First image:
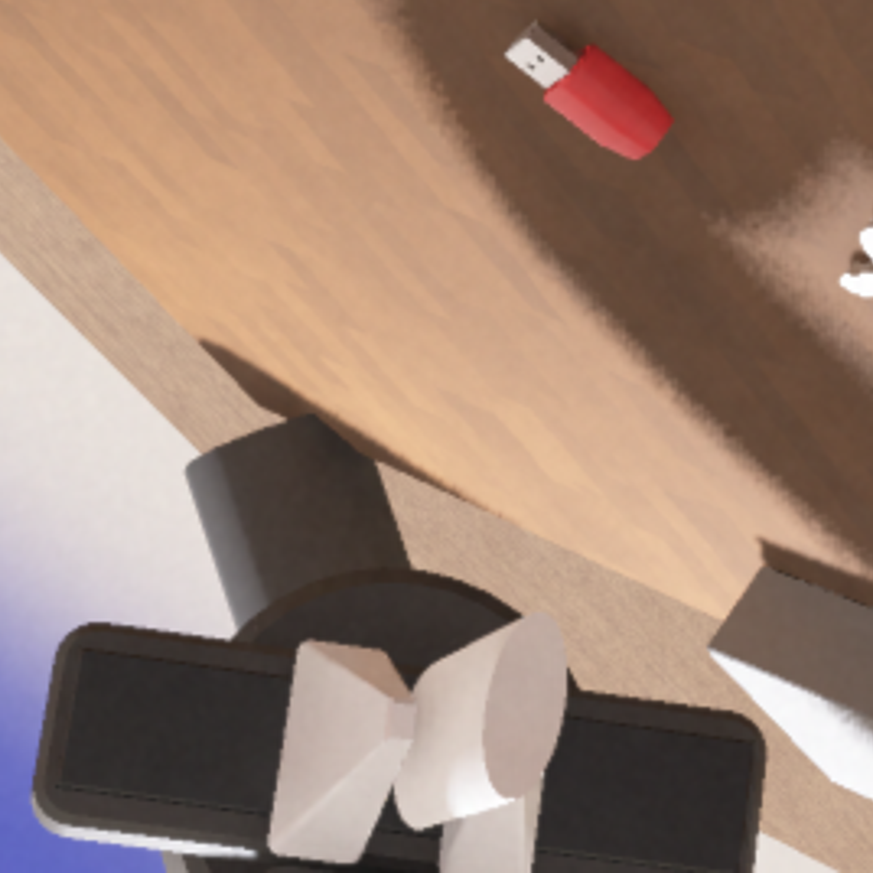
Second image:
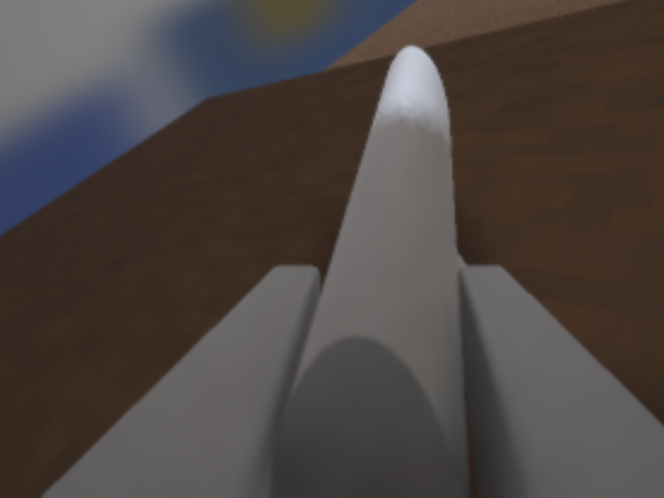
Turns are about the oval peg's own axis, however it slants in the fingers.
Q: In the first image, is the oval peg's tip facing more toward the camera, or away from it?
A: Toward

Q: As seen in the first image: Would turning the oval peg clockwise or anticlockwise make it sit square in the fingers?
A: Anticlockwise
